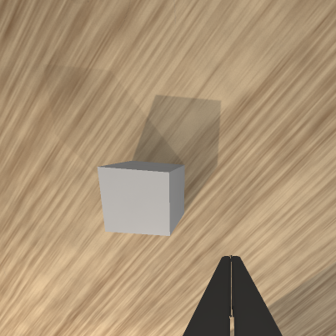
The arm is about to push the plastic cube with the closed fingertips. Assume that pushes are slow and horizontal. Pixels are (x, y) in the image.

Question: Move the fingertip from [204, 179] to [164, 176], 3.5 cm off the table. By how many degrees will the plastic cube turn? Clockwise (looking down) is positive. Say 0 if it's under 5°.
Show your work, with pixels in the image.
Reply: In the image, it goes mostly left.
The center of mass is at [149, 194]. Projected to the push's height, it's at [145, 197].
The push's line passes above the center of mass.
Pushing left, above the center of mass, turns it counterclockwise.
Answer: -19
